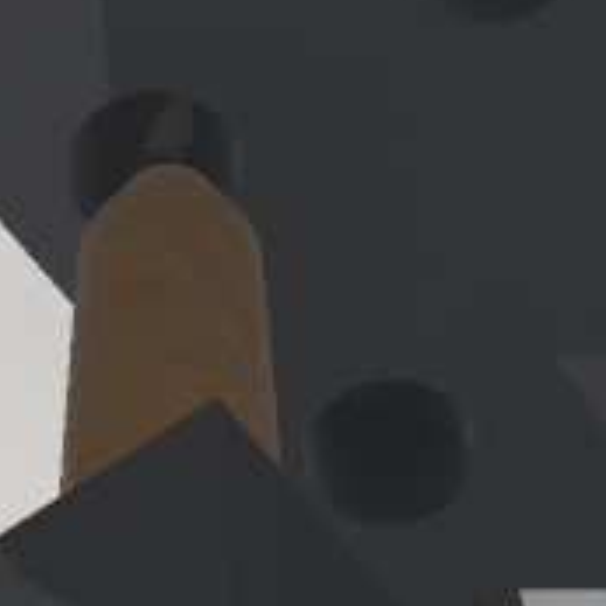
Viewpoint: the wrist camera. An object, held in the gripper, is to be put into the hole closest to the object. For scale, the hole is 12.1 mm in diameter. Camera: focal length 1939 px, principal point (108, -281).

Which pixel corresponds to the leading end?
(169, 205)

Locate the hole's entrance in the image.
(153, 172)

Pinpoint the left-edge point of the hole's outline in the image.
(65, 175)

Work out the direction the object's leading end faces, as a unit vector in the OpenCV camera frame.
[0.03, -0.28, 0.96]

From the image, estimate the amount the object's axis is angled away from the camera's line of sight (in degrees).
30

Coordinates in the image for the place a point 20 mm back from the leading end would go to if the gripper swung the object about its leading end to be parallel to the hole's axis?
(178, 390)

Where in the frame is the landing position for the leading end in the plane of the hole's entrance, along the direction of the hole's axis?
(167, 158)

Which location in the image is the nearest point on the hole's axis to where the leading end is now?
(155, 220)

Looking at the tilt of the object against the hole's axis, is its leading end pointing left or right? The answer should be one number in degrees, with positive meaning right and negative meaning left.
1

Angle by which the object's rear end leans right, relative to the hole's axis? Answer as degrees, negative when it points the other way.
-1

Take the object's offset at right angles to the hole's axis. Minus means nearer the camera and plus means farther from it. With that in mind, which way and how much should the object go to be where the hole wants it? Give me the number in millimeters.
+1 mm

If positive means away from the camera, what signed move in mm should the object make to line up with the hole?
+1 mm

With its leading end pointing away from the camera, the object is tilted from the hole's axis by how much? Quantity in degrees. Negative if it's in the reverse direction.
-1

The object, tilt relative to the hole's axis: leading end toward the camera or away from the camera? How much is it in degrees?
1 degree toward
